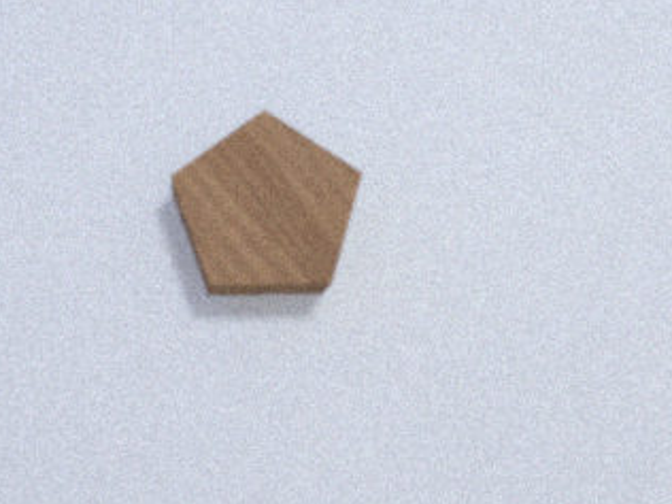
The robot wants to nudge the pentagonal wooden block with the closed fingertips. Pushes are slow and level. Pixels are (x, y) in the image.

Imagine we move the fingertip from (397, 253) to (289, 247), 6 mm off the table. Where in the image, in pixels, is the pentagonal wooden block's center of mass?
(265, 211)

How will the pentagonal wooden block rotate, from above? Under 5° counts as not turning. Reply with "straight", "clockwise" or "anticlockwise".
clockwise
